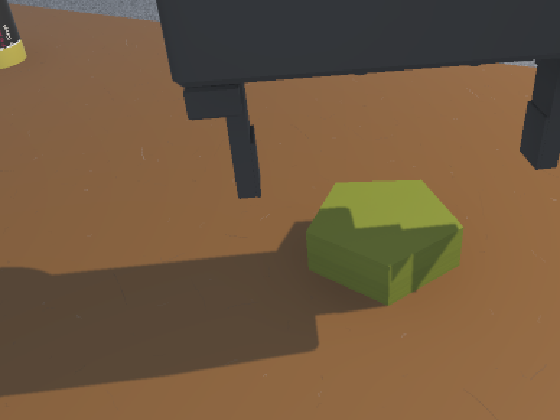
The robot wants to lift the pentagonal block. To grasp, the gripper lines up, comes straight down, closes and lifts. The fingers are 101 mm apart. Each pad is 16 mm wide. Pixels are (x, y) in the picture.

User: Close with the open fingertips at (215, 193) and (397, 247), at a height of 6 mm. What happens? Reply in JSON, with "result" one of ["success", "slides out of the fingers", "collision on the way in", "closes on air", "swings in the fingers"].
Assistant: {"result": "collision on the way in"}
